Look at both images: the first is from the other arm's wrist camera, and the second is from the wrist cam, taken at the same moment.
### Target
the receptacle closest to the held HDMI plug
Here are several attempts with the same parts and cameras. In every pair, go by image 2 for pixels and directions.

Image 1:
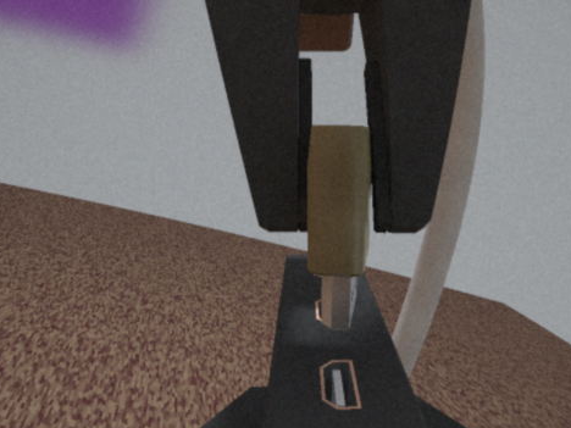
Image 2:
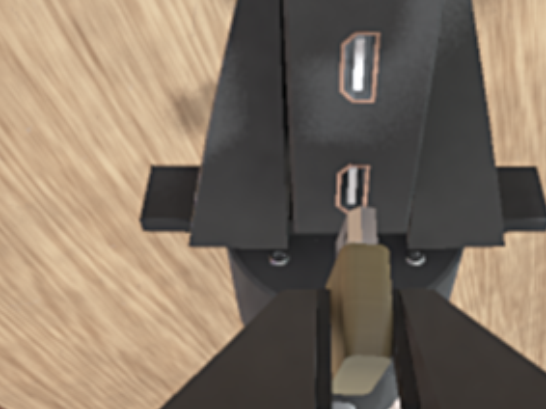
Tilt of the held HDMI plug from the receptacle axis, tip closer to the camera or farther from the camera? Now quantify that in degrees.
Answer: 0°
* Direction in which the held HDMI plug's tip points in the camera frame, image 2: [-0.01, -0.74, 0.68]

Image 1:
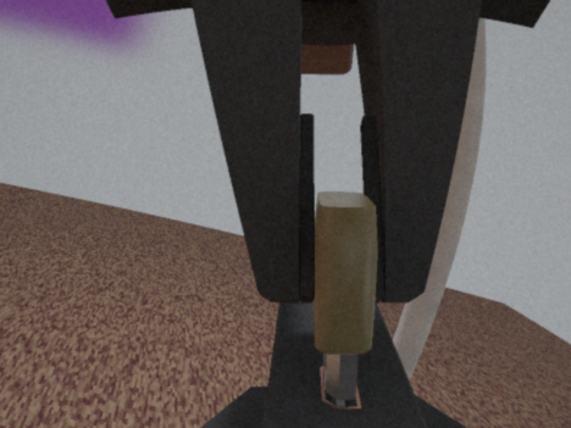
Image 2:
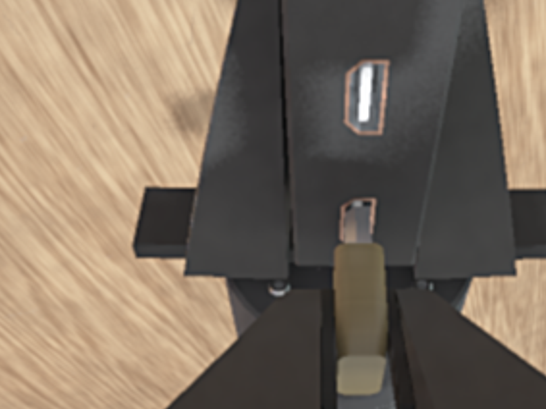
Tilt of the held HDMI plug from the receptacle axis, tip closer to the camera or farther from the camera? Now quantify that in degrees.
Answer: 0°
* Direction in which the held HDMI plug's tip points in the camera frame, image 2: [-0.01, -0.74, 0.68]

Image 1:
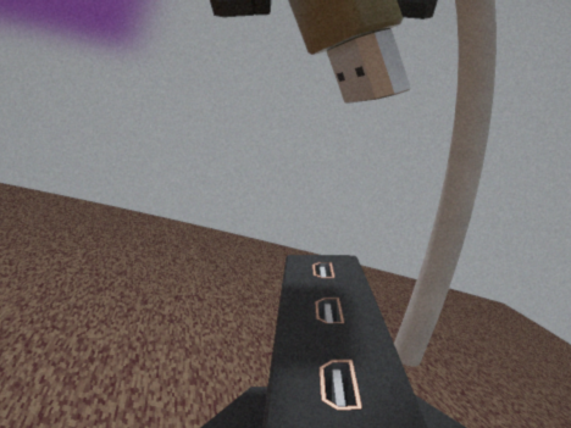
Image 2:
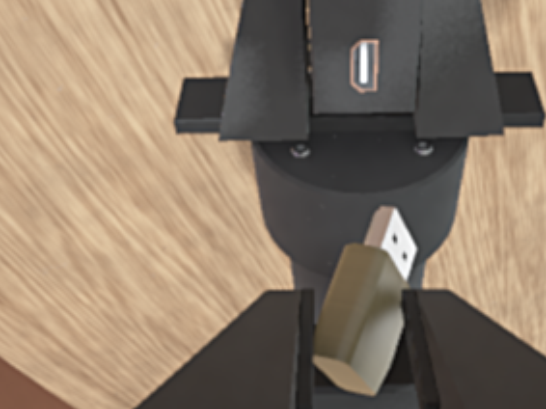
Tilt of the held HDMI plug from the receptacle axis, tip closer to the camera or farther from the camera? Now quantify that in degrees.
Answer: 6° closer
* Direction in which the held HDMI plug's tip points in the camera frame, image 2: [0.32, -0.78, 0.54]

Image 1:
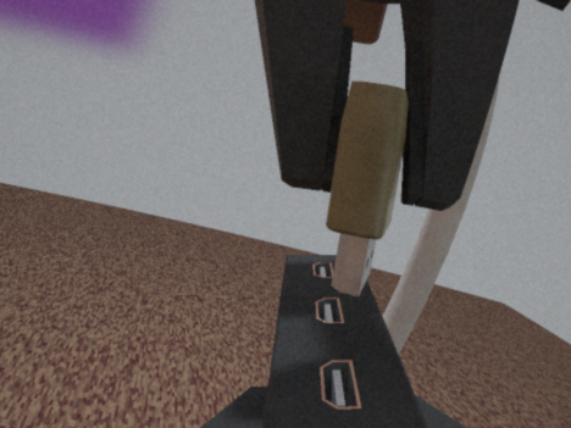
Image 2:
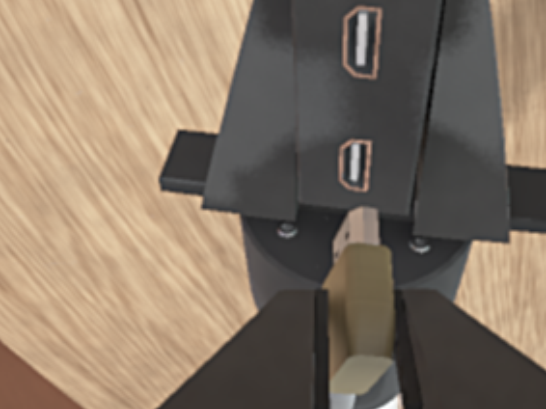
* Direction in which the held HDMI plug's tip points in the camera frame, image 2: [-0.01, -0.74, 0.68]

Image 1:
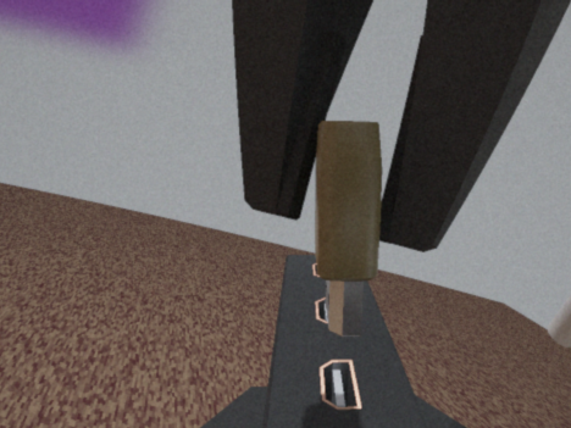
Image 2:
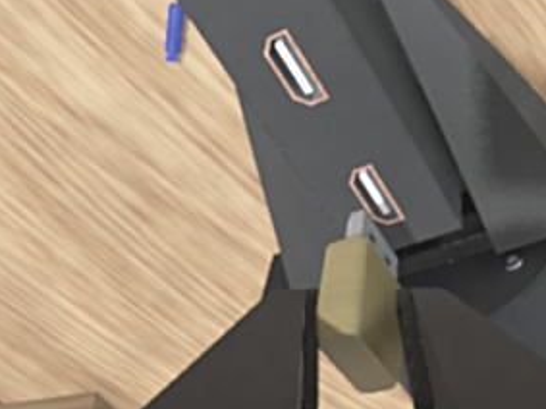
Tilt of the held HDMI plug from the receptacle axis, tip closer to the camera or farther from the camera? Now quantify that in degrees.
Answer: 0°
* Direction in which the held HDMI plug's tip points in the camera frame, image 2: [0.10, -0.58, 0.81]
